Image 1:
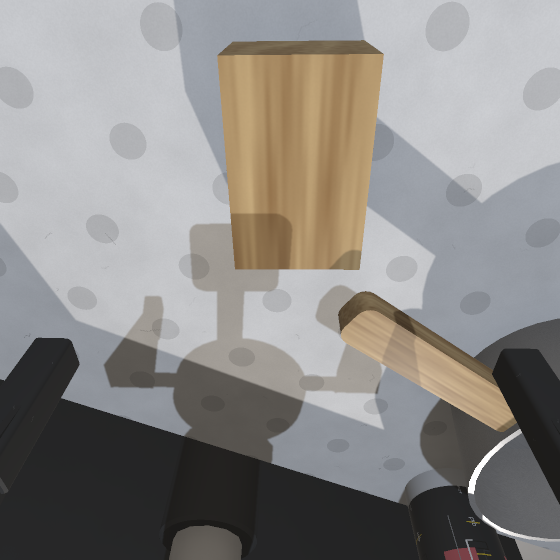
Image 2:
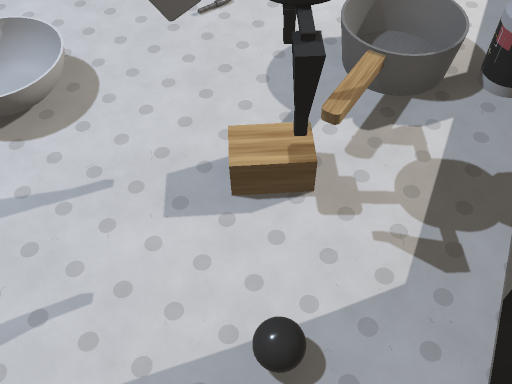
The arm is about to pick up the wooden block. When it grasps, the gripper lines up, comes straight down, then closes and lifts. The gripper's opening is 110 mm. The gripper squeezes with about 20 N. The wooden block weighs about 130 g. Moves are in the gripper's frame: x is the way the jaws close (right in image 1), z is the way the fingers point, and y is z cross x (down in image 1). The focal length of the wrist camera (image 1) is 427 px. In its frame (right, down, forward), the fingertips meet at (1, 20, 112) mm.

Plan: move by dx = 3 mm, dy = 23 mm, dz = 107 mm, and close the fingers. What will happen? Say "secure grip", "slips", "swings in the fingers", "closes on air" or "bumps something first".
secure grip
